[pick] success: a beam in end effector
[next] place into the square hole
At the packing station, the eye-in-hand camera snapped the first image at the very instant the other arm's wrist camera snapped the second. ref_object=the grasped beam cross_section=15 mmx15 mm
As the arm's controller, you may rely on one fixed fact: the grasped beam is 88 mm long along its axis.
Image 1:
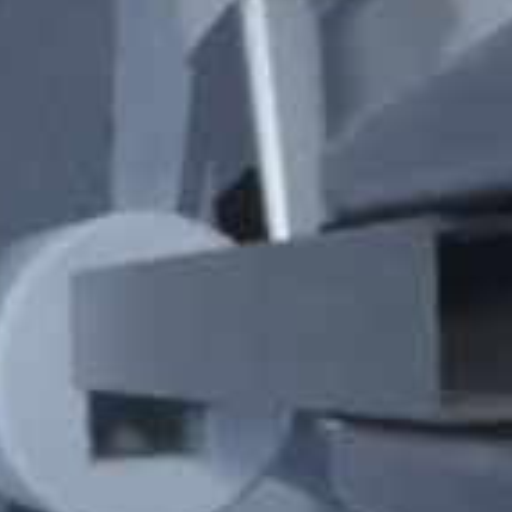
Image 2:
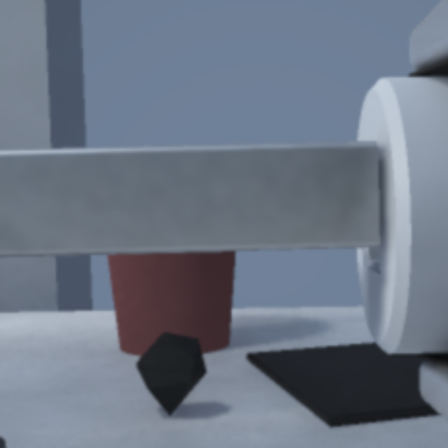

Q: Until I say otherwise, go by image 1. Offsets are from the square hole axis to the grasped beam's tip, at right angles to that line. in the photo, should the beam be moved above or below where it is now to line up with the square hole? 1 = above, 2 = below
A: 2

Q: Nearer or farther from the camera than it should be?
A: nearer

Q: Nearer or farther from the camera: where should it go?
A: farther
